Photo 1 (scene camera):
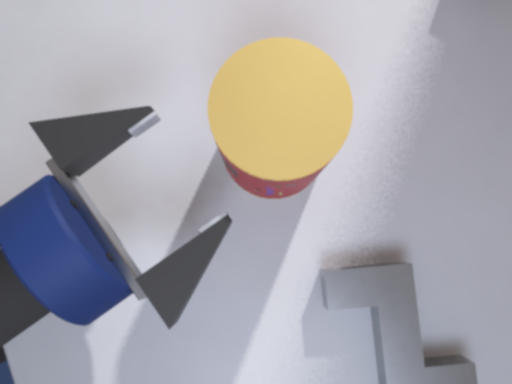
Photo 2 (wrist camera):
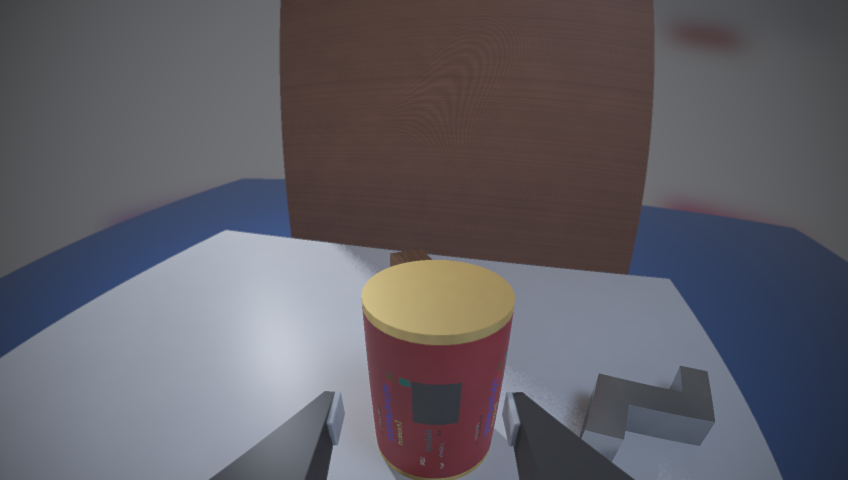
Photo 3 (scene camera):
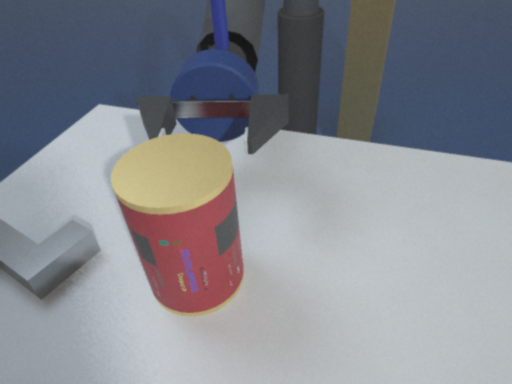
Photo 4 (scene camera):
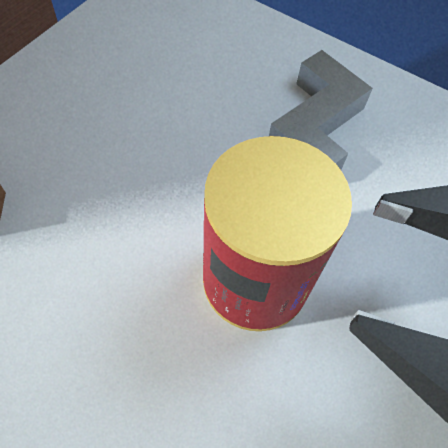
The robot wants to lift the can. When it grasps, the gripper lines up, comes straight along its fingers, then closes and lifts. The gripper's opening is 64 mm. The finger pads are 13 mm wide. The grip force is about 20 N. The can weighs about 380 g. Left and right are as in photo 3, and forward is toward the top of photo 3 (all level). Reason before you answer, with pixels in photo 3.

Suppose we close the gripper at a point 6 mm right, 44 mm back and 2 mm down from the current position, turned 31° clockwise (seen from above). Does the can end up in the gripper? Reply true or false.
Open fingertips: [169, 171] and [243, 203]
Their height above the table: 85 mm
Way in: a finger hits the can at [177, 156].
Answer: false
